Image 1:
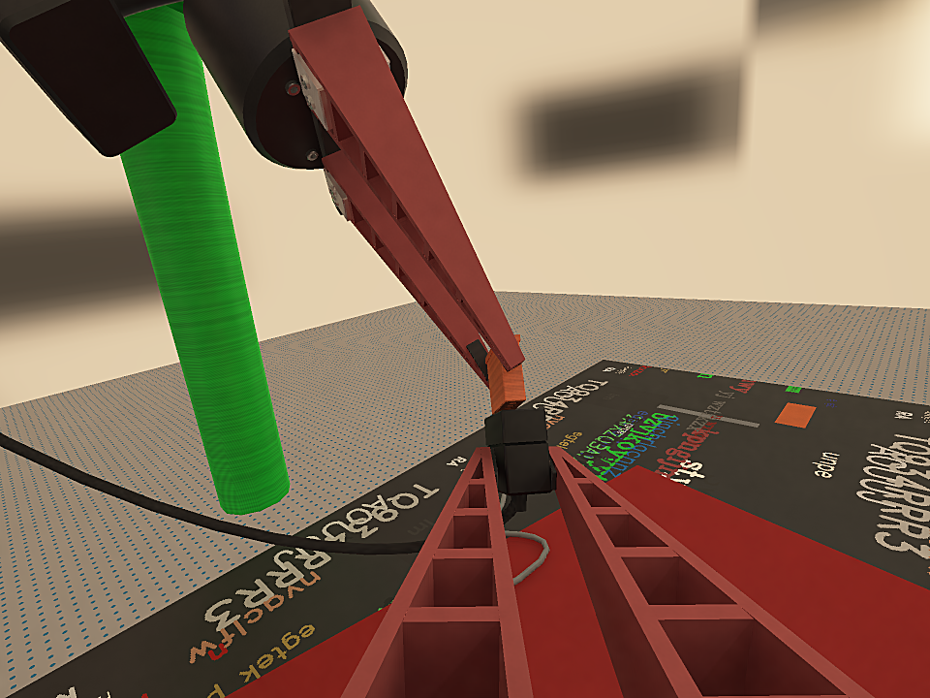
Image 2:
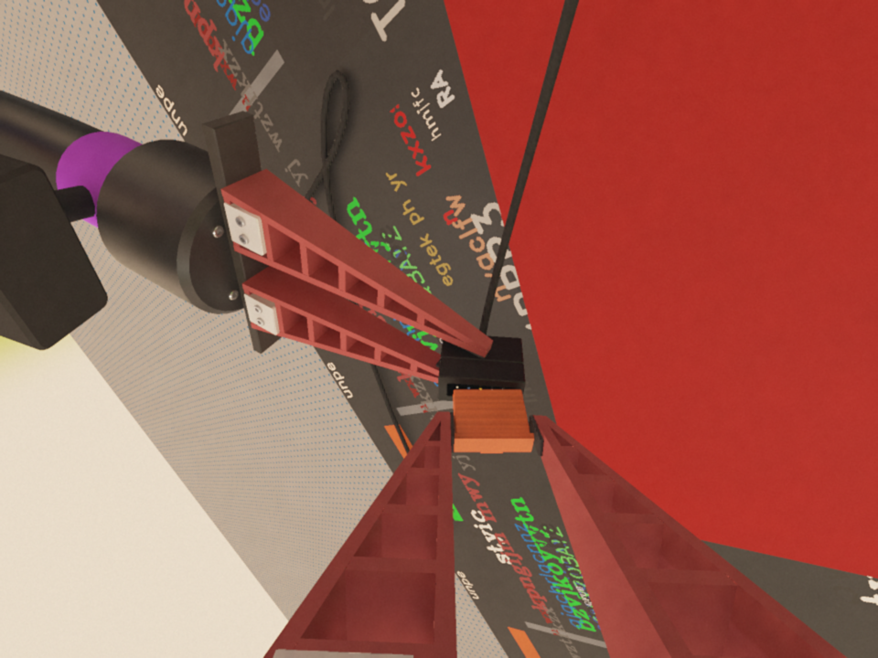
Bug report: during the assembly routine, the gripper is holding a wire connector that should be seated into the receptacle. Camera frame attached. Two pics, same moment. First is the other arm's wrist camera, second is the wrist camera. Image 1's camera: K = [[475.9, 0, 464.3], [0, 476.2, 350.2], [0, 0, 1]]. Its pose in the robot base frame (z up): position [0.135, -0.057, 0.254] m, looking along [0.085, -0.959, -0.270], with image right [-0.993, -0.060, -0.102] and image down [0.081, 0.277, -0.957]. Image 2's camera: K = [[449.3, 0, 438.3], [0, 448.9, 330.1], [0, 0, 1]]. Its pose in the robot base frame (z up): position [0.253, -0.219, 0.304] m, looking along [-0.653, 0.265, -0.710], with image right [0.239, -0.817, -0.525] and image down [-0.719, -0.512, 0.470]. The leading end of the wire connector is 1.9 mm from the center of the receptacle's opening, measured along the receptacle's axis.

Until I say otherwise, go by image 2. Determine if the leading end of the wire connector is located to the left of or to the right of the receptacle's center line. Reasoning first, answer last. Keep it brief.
Leading end at (486, 395), receptacle at (480, 392)
Gap along the axis ≈ 1.9 mm
Pushed straight in, it lands at (486, 391)
Its miss has a component of 6.5 px right
Scale that way ≈ 2.8 px/mm
Offset = 6.5 / 2.8 = 2.3 mm
Answer: right

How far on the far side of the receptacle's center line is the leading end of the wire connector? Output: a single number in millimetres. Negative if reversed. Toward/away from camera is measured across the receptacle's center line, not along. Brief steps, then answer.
Image 2: leading end at (486, 395), receptacle at (480, 392)
Image 1: leading end at (508, 408), receptacle at (511, 413)
Let g be the gap along the axis, d the offset away from image 2's camera, and s the offset to the right in image 2
s ≈ 2.3 mm
In image 2 it looks 1.2 mm out along the axis: 0.75 g + 0.66 d - 0.01 s = 1.2
In image 1 it looks -1.1 mm across the axis (right is positive): 0.95 d - 0.3 s = -1.1
Solving: g = 2.0 mm, d = -0.4 mm
Answer: -0.4

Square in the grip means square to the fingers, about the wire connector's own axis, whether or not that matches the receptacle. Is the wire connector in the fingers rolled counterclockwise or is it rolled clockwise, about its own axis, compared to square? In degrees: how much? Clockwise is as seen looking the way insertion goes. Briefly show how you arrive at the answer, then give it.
Across its leading end, its midline runs from (453, 395) to (520, 395)
Square in the fingers, that would run from (453, 395) to (520, 395)
So it's rolled about 0°
Answer: 0 degrees

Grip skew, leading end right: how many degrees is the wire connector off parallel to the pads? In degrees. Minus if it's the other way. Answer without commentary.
-3
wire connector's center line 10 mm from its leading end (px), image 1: (504, 378)
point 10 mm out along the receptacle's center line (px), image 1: (509, 382)
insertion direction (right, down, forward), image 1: [0.06, 0.98, -0.21]
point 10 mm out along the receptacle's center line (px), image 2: (480, 414)
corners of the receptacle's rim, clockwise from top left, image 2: (447, 383), (515, 388), (513, 400), (446, 395)
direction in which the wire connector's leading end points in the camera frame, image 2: [-0.01, -0.65, 0.76]
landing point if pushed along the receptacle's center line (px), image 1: (508, 414)

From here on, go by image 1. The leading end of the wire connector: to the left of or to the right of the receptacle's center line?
left

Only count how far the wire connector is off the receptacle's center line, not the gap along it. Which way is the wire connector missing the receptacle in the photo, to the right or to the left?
It's missing it to the left.
